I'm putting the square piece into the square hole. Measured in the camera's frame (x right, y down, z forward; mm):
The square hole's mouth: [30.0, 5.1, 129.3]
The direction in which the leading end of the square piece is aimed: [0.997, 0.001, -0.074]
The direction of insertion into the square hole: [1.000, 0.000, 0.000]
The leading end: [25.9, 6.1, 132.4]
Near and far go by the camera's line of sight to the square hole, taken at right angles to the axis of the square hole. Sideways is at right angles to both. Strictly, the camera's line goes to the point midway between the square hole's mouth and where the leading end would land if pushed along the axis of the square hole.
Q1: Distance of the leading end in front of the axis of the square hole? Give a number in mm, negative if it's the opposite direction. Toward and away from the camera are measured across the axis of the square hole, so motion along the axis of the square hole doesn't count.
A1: -3.2

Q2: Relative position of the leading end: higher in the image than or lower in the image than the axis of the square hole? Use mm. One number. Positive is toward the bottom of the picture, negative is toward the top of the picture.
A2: 0.9

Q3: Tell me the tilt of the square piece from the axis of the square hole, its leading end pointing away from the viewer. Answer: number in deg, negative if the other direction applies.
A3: -4
